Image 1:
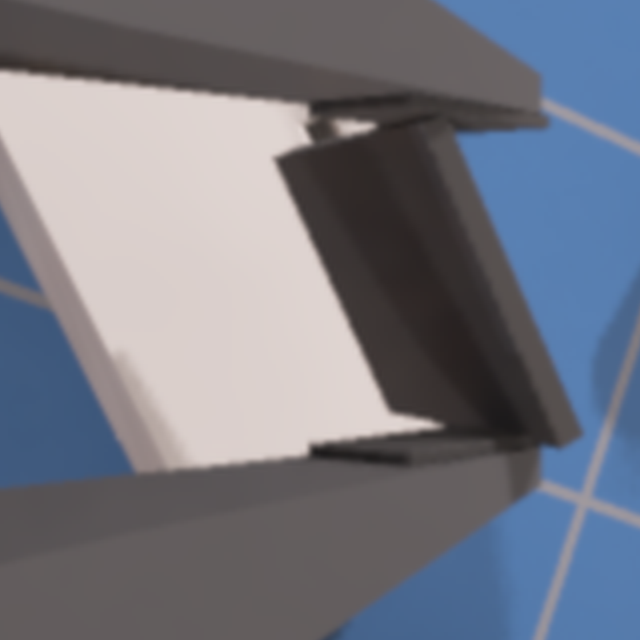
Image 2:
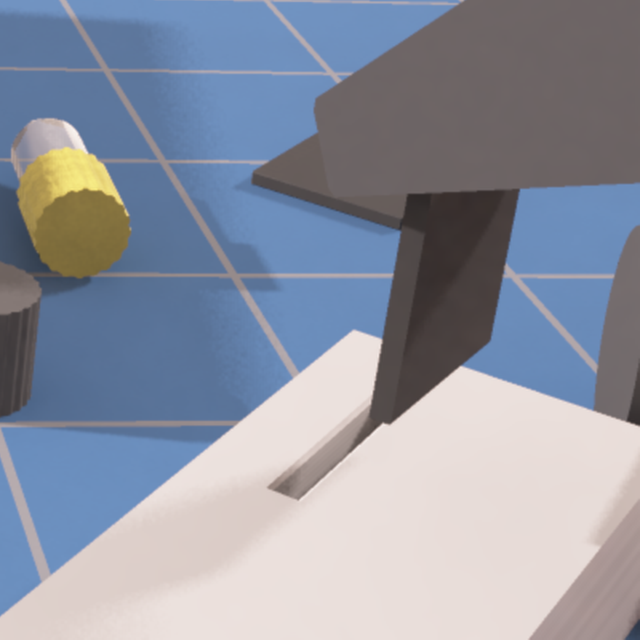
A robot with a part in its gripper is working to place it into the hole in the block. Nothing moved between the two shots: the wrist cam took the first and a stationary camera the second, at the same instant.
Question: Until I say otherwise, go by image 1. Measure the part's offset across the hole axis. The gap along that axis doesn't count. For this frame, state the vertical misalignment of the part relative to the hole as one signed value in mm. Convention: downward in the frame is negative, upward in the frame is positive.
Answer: -3.1 mm
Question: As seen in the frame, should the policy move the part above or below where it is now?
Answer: Above
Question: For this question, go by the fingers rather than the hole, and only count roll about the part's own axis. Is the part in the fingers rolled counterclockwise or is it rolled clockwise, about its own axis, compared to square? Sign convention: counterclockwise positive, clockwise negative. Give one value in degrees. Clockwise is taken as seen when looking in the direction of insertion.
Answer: 26
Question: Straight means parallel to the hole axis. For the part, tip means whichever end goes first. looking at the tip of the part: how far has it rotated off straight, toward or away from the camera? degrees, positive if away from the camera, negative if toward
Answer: -2°
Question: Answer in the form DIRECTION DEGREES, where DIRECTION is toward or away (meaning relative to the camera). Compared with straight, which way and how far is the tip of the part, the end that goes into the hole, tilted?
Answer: toward 2
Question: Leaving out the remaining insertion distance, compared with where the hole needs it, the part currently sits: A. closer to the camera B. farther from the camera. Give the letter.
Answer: A
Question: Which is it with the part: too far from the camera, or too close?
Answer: Too close to the camera, 6.6 mm.
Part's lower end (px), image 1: (340, 282)
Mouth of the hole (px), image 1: (373, 242)
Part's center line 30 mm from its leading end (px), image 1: (491, 282)
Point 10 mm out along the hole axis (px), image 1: (411, 236)
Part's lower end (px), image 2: (431, 379)
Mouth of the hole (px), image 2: (341, 442)
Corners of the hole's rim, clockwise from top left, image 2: (272, 487), (380, 391), (405, 400), (298, 497)
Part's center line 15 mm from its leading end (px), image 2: (459, 230)
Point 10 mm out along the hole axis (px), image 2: (357, 349)
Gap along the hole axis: 9.2 mm
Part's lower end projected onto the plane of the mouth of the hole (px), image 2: (415, 464)
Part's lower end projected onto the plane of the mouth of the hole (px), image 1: (309, 285)
